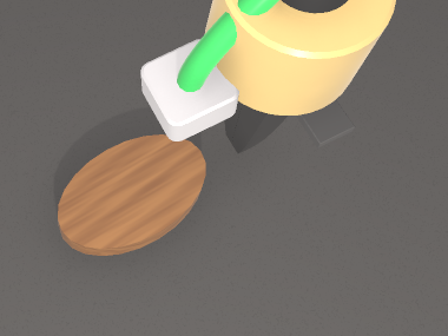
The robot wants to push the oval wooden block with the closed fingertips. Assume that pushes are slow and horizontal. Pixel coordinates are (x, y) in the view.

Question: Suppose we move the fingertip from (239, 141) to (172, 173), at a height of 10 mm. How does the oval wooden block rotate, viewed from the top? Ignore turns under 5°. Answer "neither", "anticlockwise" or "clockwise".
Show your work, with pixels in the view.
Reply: In the view, it goes mostly left.
The center of mass is at (132, 194).
The push's line passes through the center of mass.
Pushing left, through the center of mass, slides it with almost no turn.
Answer: neither
